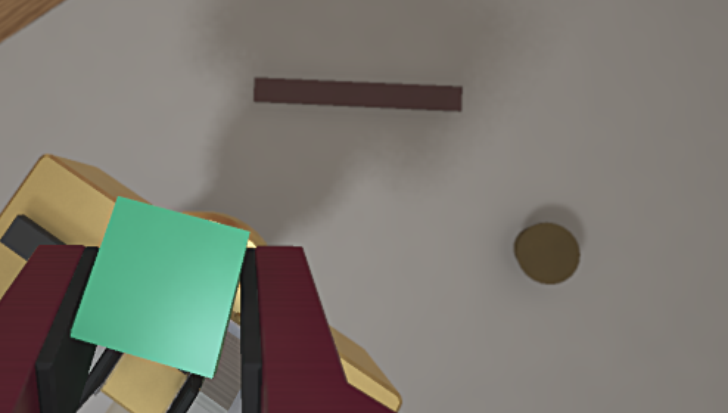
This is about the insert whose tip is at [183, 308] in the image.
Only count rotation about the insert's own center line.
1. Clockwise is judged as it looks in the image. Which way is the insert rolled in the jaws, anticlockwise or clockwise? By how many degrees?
clockwise, 14.8°
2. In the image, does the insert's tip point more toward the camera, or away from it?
away
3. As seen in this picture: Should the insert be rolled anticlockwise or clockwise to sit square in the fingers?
anticlockwise
